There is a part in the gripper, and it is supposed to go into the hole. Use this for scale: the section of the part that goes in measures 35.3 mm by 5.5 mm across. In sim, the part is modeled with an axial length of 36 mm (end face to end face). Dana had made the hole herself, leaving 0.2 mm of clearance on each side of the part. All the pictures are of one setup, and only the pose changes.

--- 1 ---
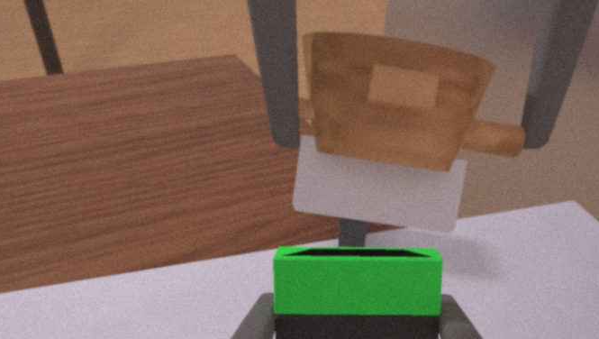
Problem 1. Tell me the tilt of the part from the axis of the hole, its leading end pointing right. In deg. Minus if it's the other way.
-8
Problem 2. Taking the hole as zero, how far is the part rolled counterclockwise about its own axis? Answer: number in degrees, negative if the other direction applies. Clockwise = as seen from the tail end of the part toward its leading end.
1
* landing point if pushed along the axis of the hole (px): (371,263)
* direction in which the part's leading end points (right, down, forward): [-0.15, 0.98, 0.12]

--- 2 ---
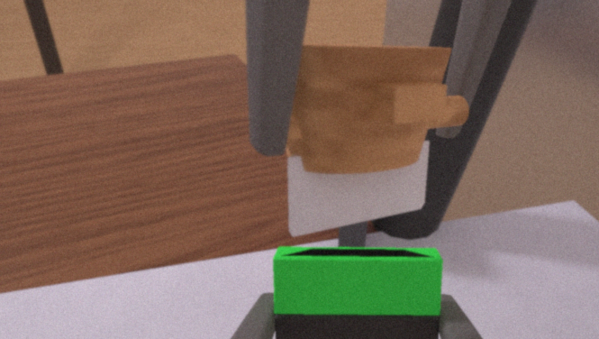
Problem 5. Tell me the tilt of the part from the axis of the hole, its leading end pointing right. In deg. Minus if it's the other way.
-1
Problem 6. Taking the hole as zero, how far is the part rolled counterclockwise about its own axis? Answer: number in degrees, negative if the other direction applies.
35
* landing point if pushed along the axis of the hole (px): (354,264)
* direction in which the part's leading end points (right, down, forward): [-0.03, 0.94, 0.33]
